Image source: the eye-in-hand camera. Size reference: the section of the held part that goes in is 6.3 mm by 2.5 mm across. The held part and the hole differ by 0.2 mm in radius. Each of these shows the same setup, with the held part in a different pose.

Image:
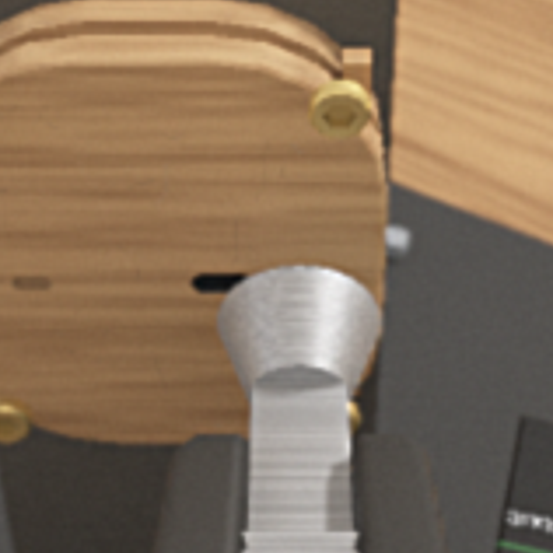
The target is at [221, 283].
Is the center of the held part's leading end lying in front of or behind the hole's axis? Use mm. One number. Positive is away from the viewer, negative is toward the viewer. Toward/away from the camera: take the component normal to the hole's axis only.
-3
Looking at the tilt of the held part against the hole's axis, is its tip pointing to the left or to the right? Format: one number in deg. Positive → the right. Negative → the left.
0
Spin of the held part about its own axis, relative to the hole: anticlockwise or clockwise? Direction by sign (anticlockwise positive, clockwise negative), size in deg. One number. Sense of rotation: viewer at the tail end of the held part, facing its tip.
0
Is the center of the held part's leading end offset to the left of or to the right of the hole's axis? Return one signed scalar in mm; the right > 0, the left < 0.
9
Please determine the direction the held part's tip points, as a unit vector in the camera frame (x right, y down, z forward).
[0.00, -0.55, 0.84]

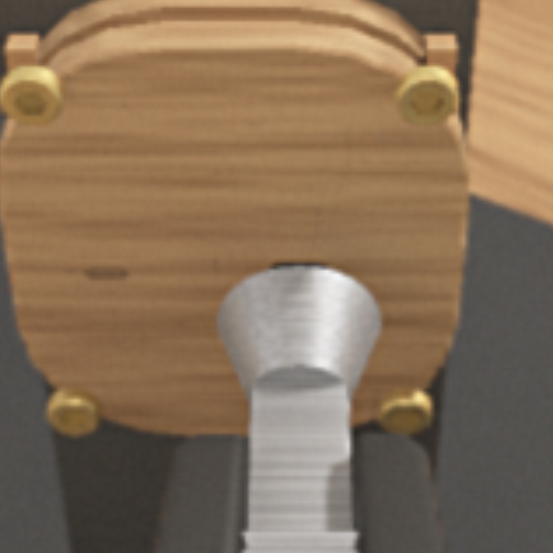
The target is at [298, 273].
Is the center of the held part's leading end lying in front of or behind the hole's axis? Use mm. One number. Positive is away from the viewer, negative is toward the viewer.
0
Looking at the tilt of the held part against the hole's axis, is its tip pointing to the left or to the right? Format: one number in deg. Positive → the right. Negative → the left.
0
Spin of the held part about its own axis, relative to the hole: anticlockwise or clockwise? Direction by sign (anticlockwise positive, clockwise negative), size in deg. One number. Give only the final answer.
0
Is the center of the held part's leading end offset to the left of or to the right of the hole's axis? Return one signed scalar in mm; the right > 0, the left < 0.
0
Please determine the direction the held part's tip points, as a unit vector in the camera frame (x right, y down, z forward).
[0.00, -0.55, 0.84]

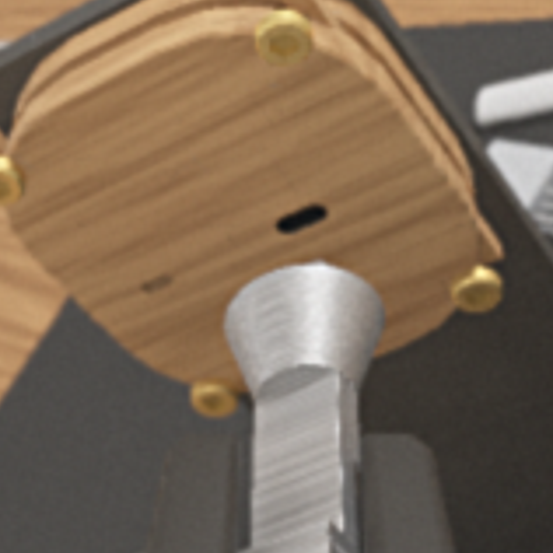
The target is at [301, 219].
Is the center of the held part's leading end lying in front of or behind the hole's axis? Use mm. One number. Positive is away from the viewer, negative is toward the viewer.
-5
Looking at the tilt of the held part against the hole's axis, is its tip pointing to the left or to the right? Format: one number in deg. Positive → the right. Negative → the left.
0
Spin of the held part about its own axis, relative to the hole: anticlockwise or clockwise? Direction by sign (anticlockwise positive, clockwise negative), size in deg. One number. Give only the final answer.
0
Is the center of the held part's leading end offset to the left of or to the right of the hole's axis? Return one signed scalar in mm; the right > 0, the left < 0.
0
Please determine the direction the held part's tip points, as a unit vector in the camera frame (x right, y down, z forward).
[0.00, -0.55, 0.84]

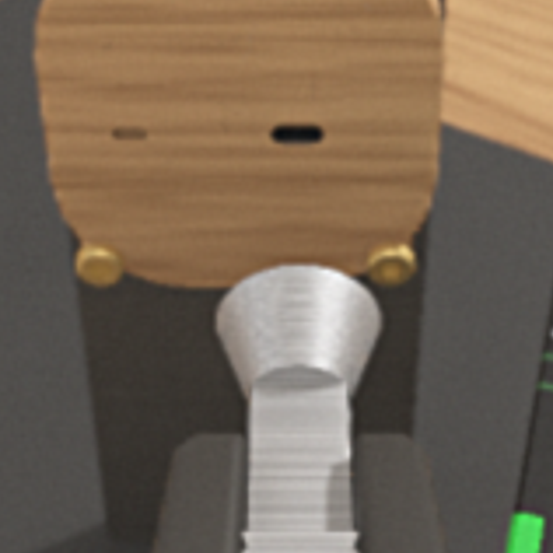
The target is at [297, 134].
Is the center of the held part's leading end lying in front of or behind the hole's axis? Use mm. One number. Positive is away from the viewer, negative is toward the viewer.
0
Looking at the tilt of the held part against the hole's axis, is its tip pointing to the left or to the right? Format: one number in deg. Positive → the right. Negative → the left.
0
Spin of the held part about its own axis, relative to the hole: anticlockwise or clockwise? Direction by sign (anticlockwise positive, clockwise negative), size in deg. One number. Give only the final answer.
0
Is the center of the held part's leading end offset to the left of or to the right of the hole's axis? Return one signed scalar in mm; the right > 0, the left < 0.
0
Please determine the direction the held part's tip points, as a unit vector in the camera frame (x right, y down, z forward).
[0.00, -0.55, 0.83]
